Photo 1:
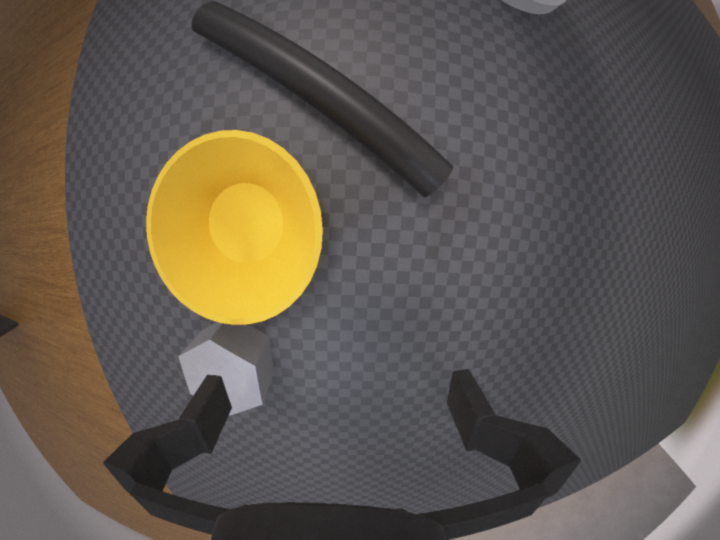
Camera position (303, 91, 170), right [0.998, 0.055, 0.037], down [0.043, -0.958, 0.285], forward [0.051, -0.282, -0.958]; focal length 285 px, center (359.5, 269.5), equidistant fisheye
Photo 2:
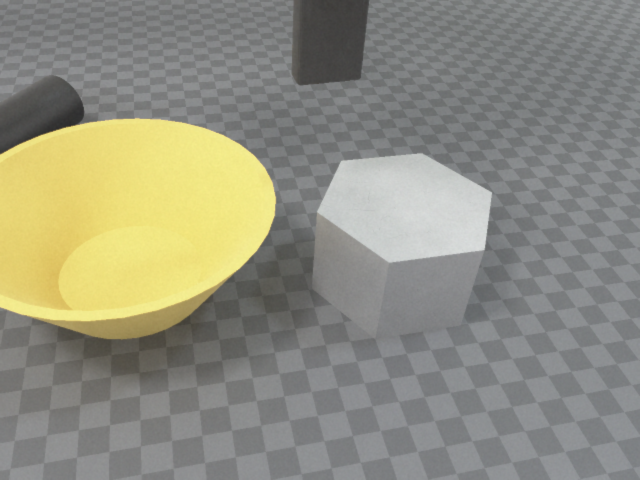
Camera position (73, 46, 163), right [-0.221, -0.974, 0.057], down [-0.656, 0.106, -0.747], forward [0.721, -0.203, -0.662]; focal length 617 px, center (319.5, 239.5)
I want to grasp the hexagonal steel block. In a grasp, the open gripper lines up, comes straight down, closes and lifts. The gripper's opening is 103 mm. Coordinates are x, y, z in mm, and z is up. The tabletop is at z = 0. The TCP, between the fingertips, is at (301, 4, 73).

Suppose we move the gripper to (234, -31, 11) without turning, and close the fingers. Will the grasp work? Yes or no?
Yes

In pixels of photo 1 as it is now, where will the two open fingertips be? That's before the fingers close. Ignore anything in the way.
(184, 362) and (314, 368)

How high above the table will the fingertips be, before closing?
11 mm

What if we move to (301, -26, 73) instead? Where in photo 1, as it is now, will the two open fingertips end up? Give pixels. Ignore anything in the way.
(238, 433) and (435, 430)

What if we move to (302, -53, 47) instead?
(258, 432) and (418, 430)

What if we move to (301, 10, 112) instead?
(192, 444) and (482, 442)

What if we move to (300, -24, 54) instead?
(245, 408) and (426, 405)
